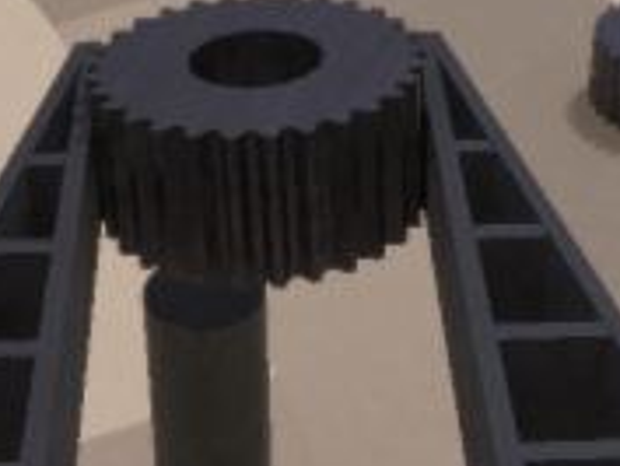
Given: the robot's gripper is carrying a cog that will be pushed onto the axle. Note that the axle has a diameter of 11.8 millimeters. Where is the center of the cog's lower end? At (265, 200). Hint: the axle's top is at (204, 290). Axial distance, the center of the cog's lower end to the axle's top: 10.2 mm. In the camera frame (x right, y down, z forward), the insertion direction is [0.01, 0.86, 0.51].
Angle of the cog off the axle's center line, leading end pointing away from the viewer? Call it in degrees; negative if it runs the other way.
-5

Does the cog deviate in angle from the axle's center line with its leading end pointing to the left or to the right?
right

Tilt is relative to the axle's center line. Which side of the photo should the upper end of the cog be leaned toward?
The right.

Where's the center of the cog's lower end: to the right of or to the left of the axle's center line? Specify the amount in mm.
6.0 mm right

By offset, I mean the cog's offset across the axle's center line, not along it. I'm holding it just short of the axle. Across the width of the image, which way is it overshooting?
To the right.
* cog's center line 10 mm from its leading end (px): (258, 102)
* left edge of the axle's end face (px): (141, 293)
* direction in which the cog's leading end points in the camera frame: [0.05, 0.90, 0.43]
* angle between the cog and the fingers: 95°
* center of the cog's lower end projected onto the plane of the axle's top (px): (267, 288)
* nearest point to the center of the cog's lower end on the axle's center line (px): (199, 201)
